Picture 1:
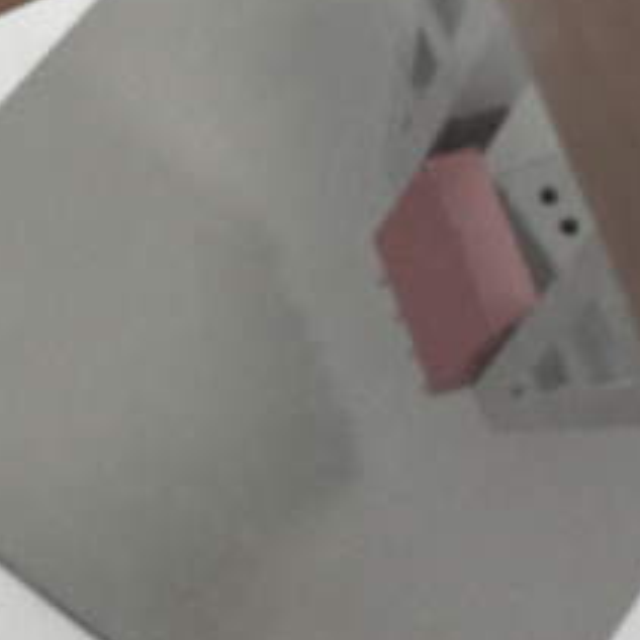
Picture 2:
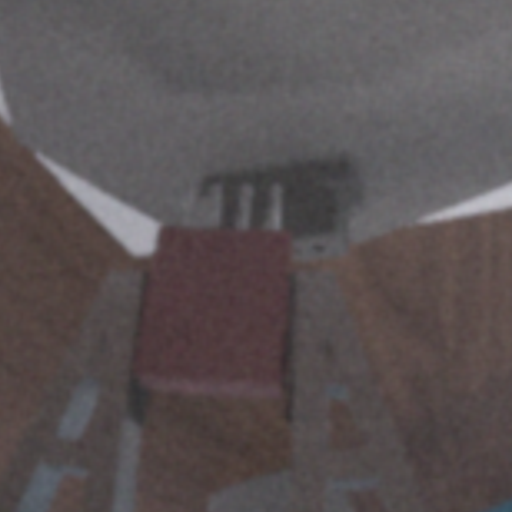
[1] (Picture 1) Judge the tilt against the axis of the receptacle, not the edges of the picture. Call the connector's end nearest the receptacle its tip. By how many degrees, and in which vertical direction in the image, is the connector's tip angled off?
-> 2° up
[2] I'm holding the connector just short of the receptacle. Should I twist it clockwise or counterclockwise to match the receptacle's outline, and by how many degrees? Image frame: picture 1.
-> Counterclockwise, 11 degrees.
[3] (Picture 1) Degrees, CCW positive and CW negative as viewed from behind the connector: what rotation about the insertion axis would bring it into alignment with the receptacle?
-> 11°
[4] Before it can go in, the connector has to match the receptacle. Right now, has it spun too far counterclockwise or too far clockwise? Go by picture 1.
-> clockwise
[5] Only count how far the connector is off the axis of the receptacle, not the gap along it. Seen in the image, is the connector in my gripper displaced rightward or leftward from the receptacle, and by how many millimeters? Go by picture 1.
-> Leftward, 17 mm
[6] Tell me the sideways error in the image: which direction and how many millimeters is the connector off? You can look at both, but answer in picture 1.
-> Left, 17 mm
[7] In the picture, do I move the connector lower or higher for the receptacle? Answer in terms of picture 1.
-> Move it higher in the picture.
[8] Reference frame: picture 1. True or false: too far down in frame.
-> True
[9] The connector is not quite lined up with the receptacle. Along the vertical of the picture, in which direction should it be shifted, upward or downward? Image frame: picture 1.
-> Upward
